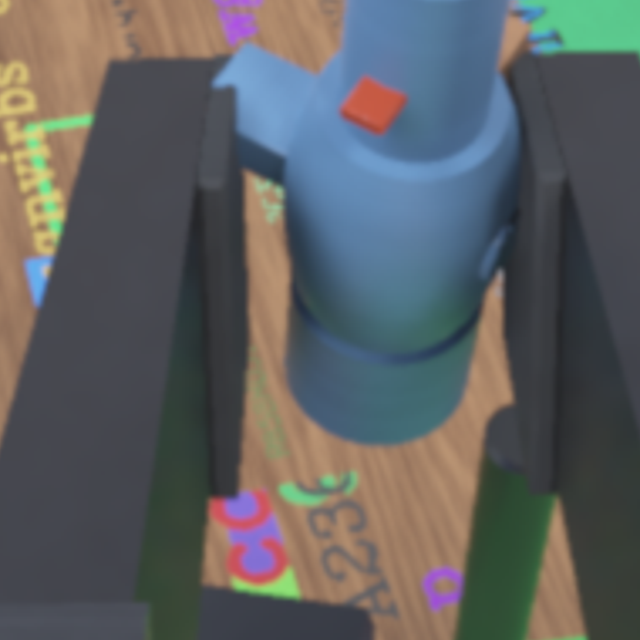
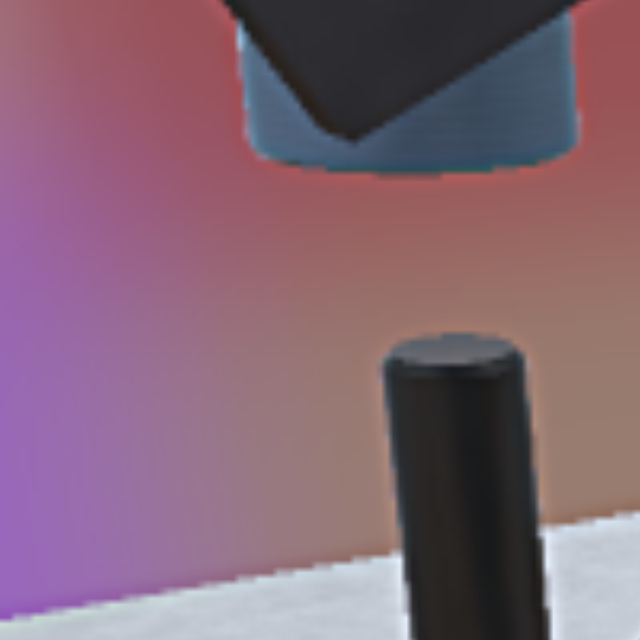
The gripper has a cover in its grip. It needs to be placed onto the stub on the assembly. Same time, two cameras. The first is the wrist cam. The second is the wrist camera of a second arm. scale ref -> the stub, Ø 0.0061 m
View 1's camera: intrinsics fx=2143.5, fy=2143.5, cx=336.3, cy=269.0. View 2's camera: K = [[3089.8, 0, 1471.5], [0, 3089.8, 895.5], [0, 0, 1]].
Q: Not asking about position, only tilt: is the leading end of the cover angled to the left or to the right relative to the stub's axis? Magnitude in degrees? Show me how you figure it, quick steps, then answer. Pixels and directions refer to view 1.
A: Leading end at (376, 367)
30 mm back along its center line: (416, 80)
If it were straight, that would be at (394, 76)
The difference has a component of 22.0 px to the right
At about 18.53 px/mm, that's 22.0 / 18.53 = 1.2 mm
Its tail end leans asin(1.2 / 30) = 2° that way, so its leading end points to the left
Answer: 2 degrees left
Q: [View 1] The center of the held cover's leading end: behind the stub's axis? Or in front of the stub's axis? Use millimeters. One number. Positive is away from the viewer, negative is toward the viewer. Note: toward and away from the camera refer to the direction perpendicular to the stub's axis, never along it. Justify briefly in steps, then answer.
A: View 1: leading end at (376, 367), stub at (526, 434)
View 2: leading end at (417, 148), stub at (452, 348)
Let g be the gap along the axis, d the offset away from view 1's camera, and s the offset to the right in view 1
s ≈ -10.7 mm
In view 1 it looks 2.5 mm out along the axis: 0.5 g + 0.86 d + 0.06 s = 2.5
In view 2 it looks 7.7 mm out along the axis: 0.97 g + 0.08 d + 0.25 s = 7.7
Solving: g = 10.9 mm, d = -2.7 mm
Answer: -2.7
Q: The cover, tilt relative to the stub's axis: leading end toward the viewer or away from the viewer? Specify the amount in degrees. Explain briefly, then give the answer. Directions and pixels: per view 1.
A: If it were straight, the cover would be seen about 32° from end-on
It's seen about 31° from end-on
Its tail end leans 32 - 31 = 1° toward the viewer, so its leading end points away from the viewer
Answer: 1 degree away
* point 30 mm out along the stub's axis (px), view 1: (573, 180)
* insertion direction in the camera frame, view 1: [-0.02, 0.56, 0.83]
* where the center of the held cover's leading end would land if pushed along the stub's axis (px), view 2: (445, 420)
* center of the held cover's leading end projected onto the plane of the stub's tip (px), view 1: (371, 448)
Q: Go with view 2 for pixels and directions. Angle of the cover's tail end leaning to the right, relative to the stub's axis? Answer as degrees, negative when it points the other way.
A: 1
